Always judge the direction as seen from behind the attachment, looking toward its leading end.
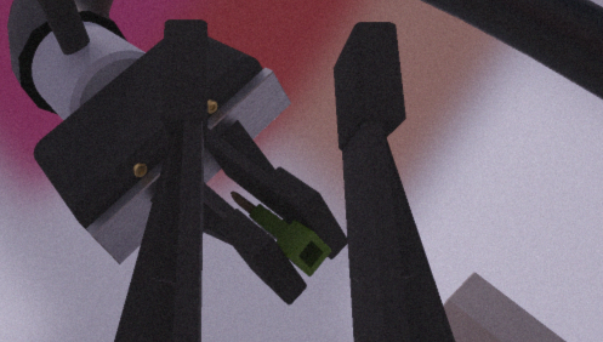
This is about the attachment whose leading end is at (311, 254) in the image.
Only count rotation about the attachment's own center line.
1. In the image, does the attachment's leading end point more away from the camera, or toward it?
toward
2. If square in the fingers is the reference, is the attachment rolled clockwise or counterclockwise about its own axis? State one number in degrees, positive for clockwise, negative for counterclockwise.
+6
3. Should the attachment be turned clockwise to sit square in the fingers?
no
